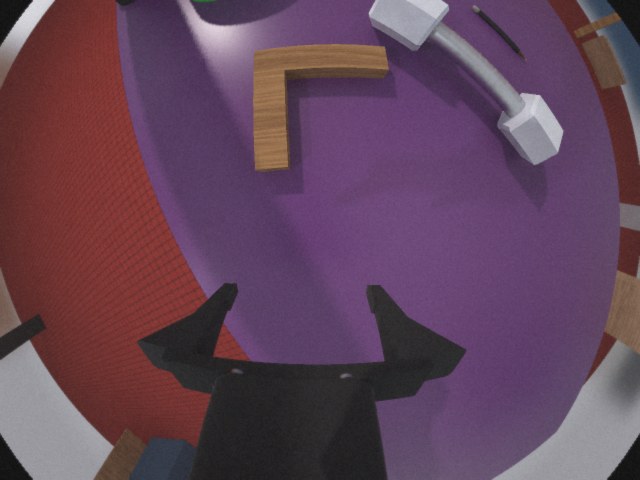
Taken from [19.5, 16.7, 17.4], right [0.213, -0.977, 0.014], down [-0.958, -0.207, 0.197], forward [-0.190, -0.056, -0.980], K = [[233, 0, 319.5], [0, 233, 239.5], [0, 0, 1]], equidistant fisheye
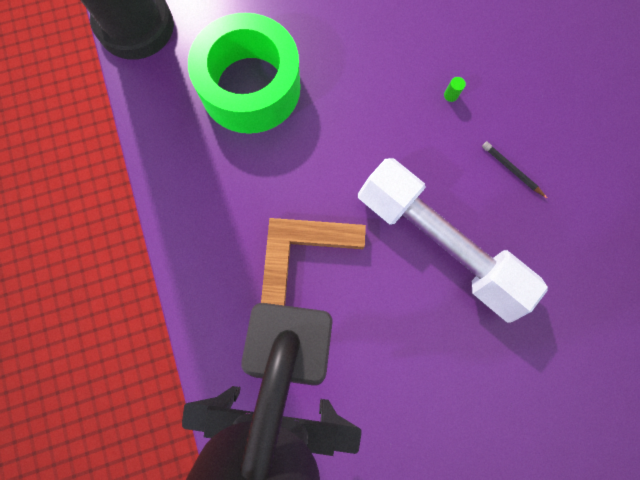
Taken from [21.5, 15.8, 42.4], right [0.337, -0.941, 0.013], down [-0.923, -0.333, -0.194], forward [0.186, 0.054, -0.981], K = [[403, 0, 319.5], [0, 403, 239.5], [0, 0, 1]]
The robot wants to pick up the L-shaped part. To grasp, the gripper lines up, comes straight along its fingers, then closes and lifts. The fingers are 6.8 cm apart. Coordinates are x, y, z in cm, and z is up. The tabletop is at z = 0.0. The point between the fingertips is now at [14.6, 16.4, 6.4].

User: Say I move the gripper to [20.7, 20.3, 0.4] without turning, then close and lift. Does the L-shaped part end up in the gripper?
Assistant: Yes.

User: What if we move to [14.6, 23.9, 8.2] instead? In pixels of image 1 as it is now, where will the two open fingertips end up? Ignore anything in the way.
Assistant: [114, 263] and [212, 270]

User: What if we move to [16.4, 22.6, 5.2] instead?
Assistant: [159, 228] and [260, 227]
